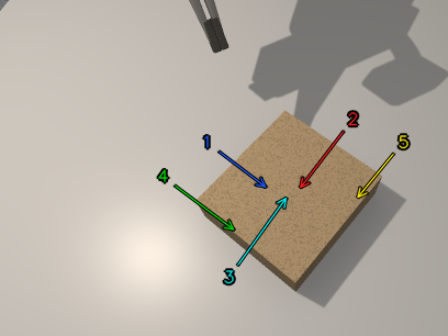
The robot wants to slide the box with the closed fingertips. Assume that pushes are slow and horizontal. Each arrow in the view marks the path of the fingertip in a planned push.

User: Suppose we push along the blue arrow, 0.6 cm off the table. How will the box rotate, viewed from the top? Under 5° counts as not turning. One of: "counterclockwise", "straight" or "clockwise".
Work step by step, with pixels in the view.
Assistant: The push goes from [219, 151] to [265, 186].
In the view, it goes mostly right.
The center of mass is at [290, 197]. Projected to the push's height, it's at [290, 202].
The push's line passes through the center of mass.
Pushing right, through the center of mass, slides it with almost no turn.
Answer: straight
